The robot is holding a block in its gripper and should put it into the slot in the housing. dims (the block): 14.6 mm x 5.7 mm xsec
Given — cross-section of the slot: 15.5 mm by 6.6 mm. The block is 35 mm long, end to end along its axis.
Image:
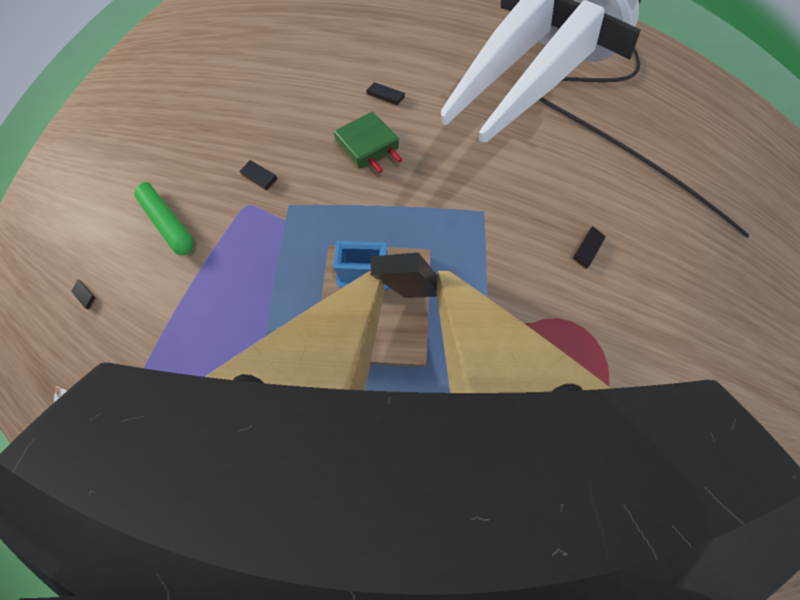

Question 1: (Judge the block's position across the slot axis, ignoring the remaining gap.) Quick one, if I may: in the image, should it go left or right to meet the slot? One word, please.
left

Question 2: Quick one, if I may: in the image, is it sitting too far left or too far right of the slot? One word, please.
right

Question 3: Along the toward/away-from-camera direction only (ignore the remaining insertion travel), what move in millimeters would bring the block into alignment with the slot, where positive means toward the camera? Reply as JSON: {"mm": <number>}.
{"mm": -18.4}

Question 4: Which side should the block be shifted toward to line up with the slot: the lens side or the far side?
the far side

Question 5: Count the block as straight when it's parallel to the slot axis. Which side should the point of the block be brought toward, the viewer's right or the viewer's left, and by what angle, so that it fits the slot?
The viewer's left, 17°

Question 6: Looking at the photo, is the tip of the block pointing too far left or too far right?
It's pointing too far right.

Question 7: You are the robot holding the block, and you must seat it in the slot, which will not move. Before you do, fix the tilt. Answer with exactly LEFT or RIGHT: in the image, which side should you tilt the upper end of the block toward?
RIGHT

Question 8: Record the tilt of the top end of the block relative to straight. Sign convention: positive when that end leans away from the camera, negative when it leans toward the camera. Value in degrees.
-3°

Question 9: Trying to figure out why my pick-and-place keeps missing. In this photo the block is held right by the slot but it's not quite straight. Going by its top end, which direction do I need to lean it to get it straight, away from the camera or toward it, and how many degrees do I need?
Away from the camera, 3°

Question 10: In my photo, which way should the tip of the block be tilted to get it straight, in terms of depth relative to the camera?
Toward the camera
